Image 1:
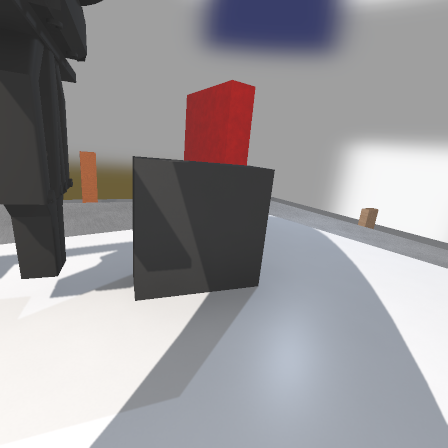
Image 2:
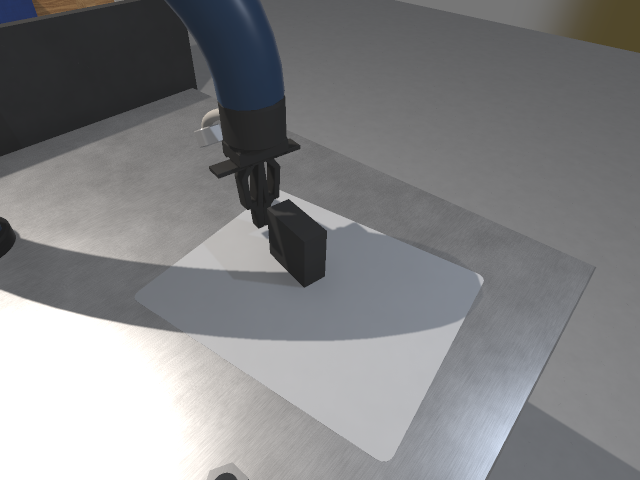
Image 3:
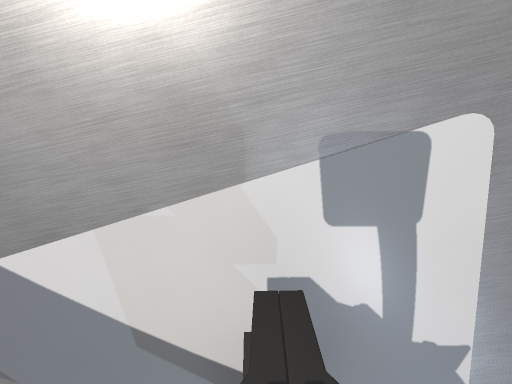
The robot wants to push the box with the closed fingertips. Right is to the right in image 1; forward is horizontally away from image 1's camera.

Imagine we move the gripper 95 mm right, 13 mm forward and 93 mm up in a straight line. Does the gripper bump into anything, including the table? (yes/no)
yes
